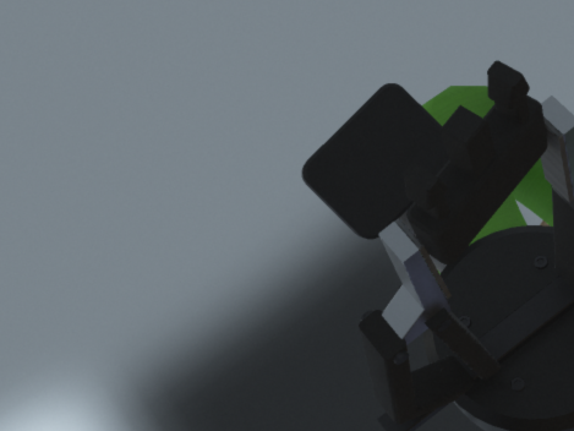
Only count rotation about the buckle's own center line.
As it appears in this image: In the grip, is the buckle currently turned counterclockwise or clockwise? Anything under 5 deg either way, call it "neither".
Counterclockwise
